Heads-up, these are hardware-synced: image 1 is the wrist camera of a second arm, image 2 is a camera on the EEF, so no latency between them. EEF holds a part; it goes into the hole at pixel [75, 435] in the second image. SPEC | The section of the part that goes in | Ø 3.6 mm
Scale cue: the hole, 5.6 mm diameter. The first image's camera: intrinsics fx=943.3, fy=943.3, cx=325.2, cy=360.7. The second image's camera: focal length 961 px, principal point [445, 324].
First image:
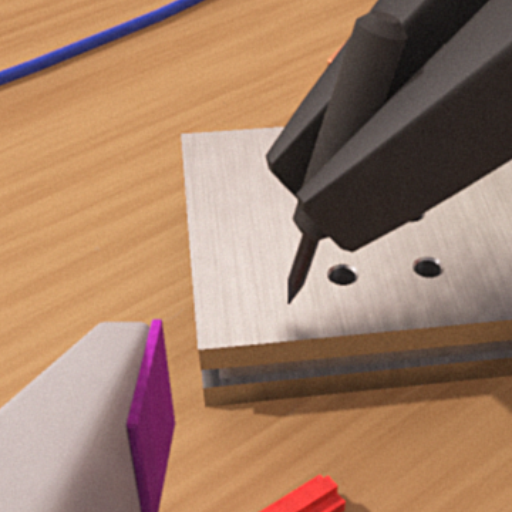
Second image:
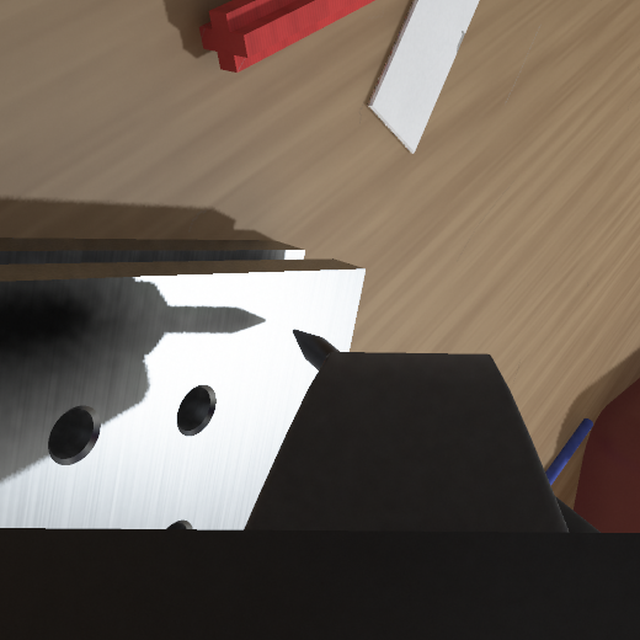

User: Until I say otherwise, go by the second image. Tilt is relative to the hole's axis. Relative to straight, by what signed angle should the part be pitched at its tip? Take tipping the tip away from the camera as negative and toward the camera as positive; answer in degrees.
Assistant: +13°

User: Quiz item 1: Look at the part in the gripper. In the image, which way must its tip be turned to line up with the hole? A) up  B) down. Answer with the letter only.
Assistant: B

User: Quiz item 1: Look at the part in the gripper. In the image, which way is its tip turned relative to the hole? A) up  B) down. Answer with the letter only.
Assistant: A

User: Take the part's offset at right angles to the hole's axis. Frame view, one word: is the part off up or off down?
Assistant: up

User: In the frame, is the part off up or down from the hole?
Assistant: up

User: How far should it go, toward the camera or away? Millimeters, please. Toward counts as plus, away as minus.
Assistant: +24.4 mm

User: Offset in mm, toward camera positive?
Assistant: -24.4 mm
